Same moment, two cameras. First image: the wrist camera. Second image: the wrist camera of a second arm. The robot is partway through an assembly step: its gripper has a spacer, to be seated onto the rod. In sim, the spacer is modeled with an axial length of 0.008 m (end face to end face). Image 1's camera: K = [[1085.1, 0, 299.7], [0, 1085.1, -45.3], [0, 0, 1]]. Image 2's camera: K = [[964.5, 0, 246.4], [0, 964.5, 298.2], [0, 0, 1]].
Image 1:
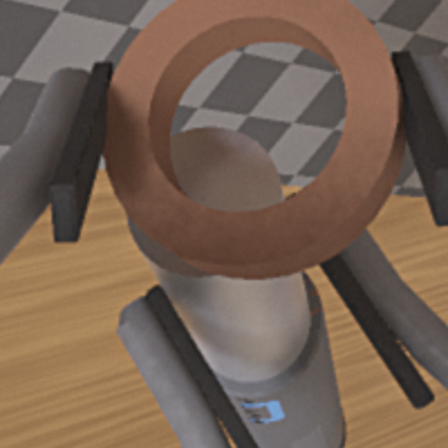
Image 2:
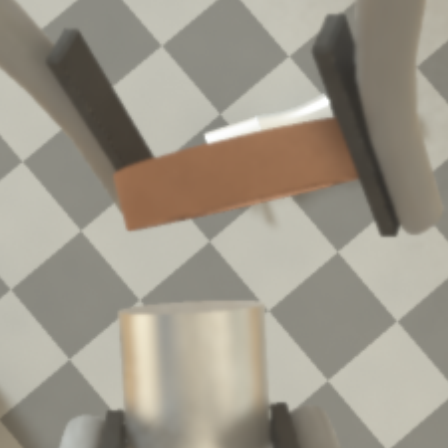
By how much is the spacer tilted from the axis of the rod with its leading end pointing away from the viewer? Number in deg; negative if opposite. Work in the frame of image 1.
2
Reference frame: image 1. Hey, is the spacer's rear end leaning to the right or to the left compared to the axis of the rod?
left
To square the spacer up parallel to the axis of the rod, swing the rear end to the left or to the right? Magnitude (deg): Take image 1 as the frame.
right, 10 degrees
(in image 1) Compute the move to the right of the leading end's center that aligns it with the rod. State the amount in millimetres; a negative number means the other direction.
-9
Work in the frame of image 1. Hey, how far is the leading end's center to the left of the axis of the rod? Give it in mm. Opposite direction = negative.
-9
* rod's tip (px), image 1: (203, 198)
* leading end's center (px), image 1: (262, 131)
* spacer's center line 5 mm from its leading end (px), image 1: (251, 117)
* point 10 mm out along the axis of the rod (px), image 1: (191, 168)
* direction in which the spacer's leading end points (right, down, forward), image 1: [0.22, 0.46, 0.86]
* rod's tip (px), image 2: (191, 307)
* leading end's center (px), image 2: (252, 203)
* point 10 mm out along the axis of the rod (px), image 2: (187, 234)
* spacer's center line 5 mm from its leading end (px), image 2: (243, 166)
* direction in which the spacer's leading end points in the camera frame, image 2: [0.23, 0.97, 0.08]
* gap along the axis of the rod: 14 mm
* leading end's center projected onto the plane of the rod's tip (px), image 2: (257, 305)
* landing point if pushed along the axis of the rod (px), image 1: (273, 176)
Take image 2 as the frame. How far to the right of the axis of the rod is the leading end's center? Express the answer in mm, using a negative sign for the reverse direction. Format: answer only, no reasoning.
9
